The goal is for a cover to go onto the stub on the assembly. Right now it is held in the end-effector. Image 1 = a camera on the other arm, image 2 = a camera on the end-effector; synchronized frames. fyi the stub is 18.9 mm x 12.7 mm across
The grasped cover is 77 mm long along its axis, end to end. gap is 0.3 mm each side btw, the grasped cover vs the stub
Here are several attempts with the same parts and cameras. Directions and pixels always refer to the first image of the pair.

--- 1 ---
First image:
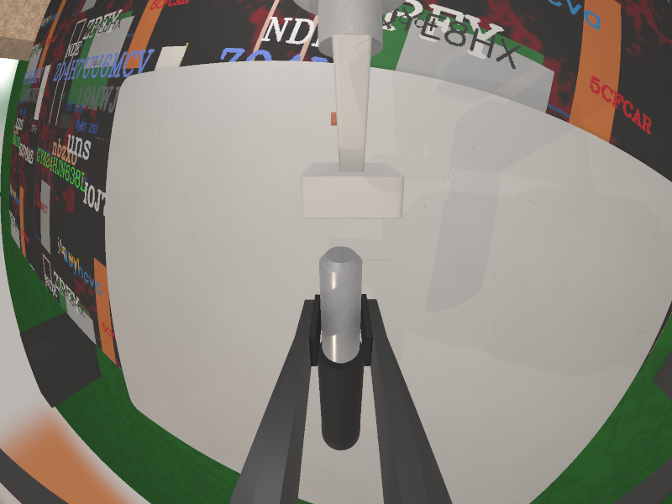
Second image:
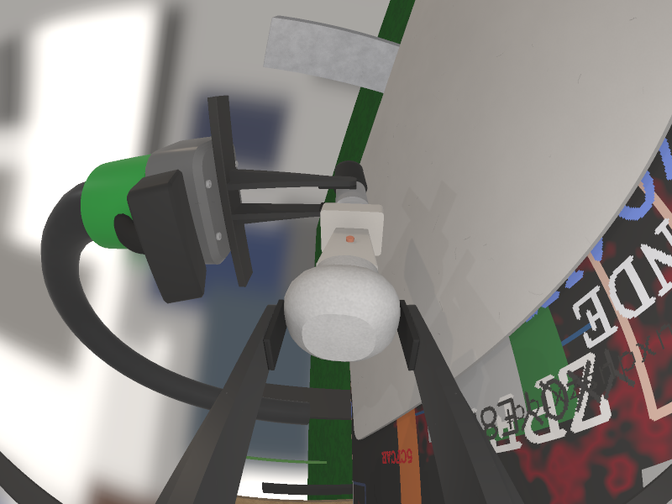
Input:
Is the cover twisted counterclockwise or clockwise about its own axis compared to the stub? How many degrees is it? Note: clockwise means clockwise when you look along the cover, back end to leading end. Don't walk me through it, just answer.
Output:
0°
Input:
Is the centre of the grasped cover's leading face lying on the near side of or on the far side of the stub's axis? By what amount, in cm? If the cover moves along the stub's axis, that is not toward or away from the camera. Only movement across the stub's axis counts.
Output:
near side, 0.03 cm
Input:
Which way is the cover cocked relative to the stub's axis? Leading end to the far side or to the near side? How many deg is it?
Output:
far side, 5°
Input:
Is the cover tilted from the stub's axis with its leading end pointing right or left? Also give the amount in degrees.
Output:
0°
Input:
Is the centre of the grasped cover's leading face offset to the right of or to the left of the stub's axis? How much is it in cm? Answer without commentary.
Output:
right, 0.28 cm

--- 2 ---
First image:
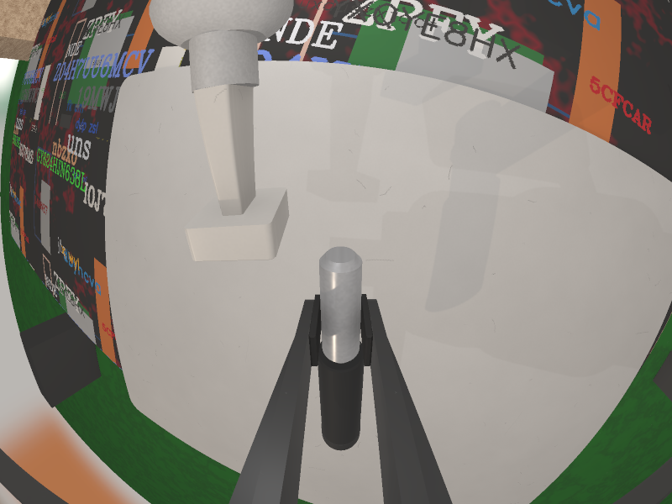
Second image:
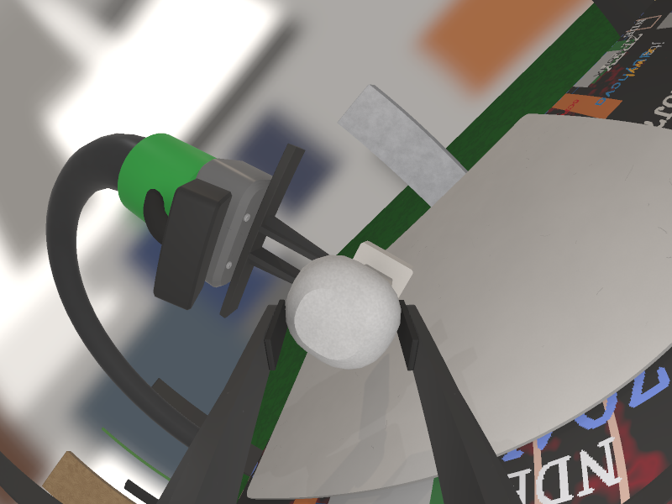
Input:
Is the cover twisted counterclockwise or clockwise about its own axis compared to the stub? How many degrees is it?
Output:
counterclockwise, 2°
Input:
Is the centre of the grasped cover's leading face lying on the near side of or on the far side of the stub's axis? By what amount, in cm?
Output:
far side, 0.59 cm
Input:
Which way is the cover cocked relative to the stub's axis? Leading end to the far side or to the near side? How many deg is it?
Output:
far side, 11°
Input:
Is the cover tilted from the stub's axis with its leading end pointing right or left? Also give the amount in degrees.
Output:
right, 2°
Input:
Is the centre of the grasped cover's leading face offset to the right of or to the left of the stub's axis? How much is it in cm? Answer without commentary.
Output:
left, 2.78 cm

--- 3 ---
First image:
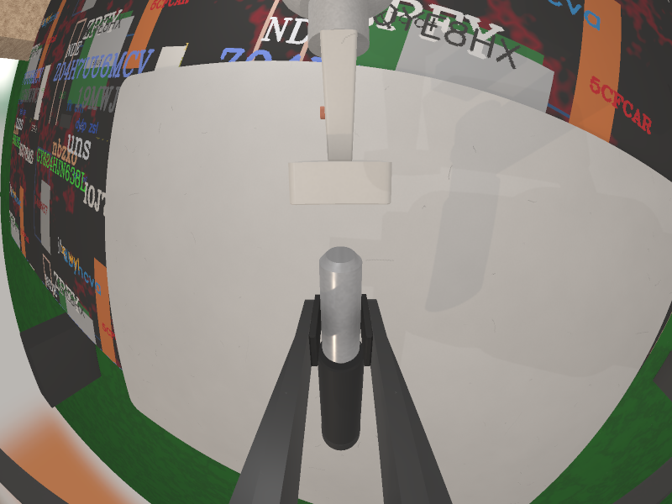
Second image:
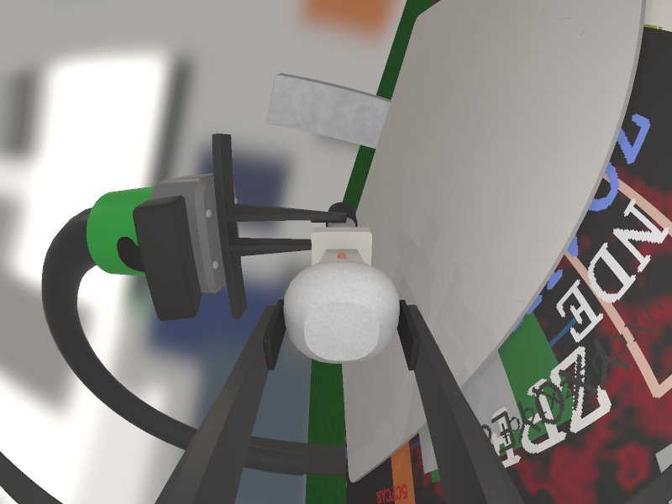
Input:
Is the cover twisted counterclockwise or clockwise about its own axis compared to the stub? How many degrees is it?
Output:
0°
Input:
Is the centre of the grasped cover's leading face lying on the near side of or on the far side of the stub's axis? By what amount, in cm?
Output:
0.00 cm
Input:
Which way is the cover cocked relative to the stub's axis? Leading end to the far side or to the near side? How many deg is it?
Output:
0°
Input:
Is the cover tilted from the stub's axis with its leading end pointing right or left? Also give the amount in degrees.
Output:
0°
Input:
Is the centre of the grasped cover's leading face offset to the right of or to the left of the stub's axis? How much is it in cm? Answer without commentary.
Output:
0.00 cm

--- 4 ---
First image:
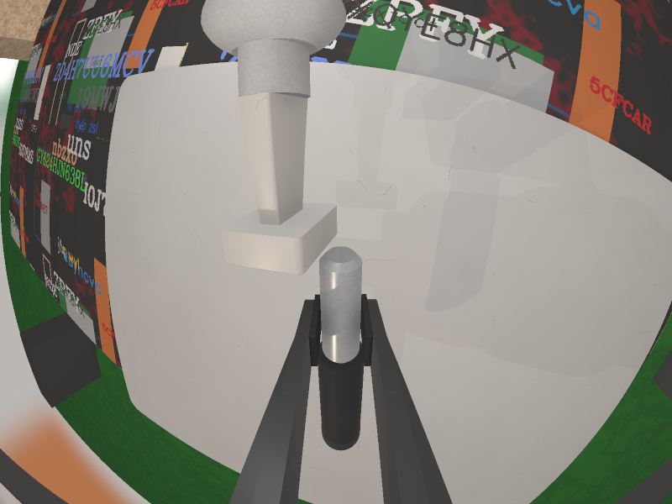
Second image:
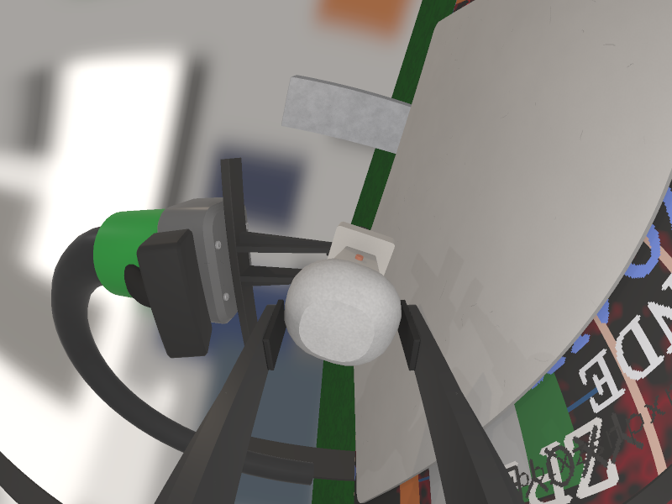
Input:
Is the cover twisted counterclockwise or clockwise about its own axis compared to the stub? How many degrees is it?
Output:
clockwise, 16°
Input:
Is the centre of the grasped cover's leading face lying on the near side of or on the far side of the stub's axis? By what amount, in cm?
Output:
far side, 0.26 cm
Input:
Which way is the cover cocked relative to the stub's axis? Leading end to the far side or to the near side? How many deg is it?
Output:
far side, 6°
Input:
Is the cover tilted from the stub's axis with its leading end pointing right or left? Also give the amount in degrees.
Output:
right, 1°
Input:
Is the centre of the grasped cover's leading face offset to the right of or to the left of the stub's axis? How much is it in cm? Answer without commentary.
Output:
left, 1.60 cm

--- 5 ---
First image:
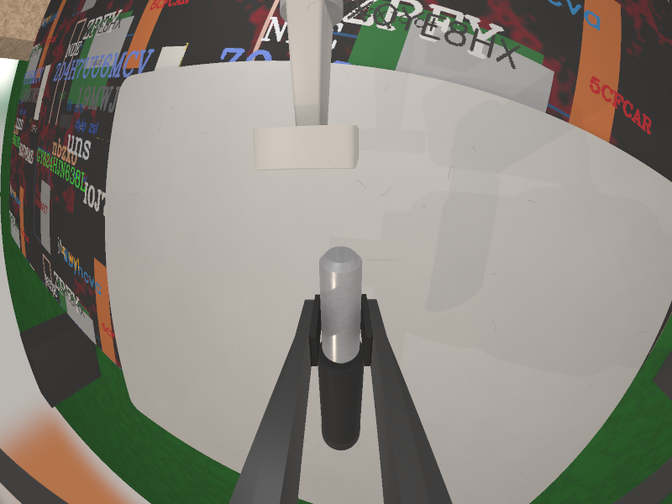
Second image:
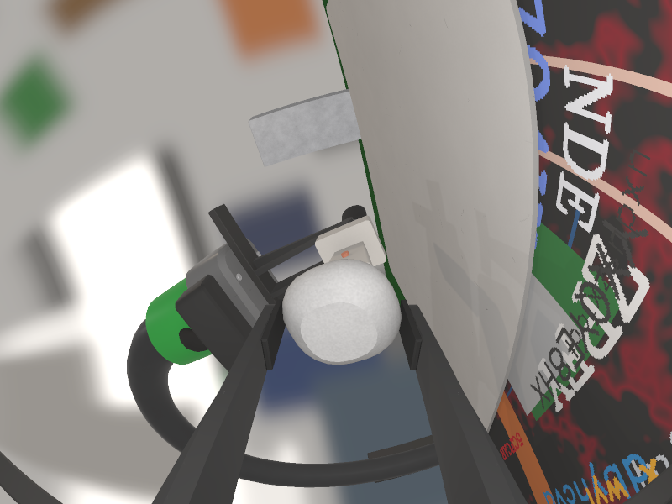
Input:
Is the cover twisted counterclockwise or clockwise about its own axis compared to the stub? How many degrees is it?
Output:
clockwise, 5°
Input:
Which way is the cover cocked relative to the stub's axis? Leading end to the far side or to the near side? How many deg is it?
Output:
far side, 4°
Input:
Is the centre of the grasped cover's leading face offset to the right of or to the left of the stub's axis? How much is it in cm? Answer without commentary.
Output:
left, 0.71 cm

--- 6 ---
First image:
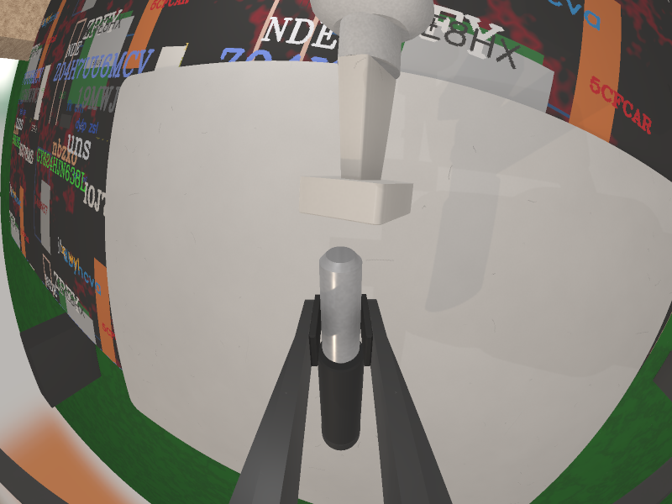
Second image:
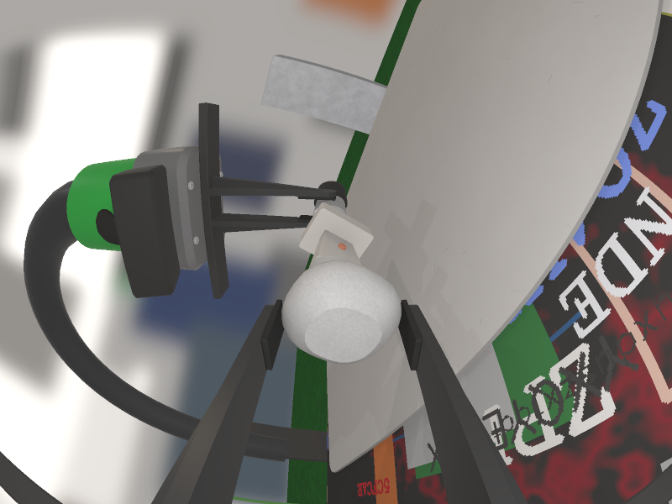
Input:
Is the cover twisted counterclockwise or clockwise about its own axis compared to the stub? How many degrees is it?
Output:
clockwise, 28°
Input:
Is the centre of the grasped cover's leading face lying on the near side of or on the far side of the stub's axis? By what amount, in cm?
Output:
far side, 0.38 cm
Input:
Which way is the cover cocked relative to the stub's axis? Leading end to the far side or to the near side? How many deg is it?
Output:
near side, 2°
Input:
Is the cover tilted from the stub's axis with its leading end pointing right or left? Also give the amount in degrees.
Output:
left, 4°
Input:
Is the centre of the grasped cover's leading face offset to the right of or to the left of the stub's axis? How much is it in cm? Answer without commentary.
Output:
right, 0.55 cm
